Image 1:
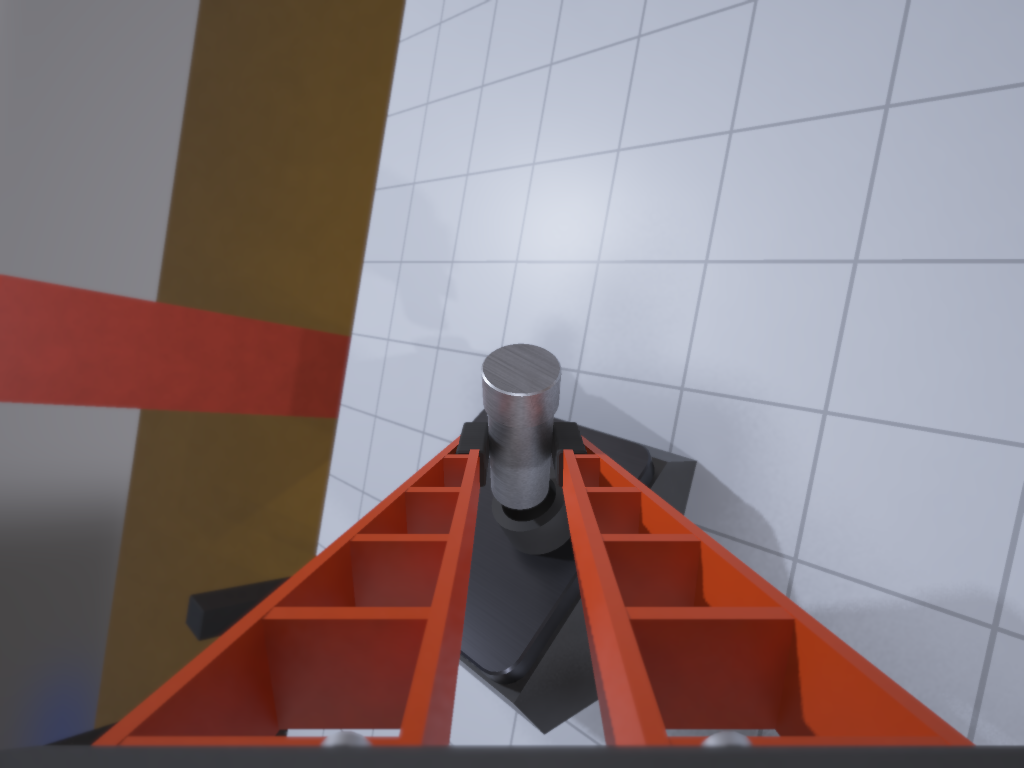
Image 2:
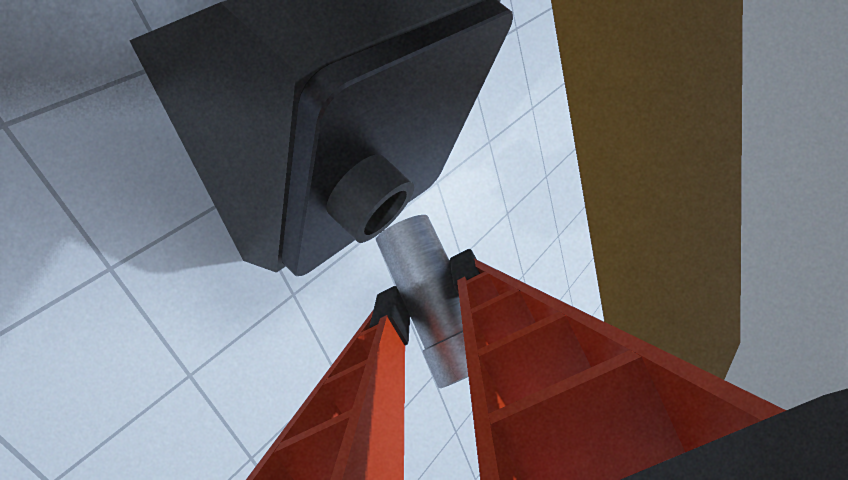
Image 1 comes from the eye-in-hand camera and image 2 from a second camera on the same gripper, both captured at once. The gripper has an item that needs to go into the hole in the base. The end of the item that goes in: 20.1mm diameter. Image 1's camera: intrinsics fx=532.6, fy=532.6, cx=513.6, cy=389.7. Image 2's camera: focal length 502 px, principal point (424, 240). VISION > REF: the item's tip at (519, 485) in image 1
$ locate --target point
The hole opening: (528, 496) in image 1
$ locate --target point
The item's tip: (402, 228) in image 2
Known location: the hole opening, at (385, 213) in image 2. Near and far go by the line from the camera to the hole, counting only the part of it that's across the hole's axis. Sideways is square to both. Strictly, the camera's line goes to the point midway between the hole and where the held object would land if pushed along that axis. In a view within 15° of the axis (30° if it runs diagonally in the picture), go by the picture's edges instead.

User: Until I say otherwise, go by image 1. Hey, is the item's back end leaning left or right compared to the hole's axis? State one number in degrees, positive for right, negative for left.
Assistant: 18
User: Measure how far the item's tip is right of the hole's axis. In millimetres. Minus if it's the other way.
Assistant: -0.6
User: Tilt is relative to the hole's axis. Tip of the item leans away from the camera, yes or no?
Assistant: Yes
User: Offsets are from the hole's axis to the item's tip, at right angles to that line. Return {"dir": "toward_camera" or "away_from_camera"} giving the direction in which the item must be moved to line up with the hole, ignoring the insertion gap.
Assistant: {"dir": "away_from_camera"}
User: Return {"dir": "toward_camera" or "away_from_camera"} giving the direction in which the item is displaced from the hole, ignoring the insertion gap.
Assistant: {"dir": "toward_camera"}
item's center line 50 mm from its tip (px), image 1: (521, 377)
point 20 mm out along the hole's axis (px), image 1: (508, 461)
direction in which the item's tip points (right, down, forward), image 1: [0.00, 0.73, 0.68]
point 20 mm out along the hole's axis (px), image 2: (426, 251)
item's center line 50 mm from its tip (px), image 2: (464, 362)
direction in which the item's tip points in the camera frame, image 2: [-0.42, -0.88, 0.21]
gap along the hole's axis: 8.6 mm
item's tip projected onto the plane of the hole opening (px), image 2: (385, 212)
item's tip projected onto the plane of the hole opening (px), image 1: (528, 499)
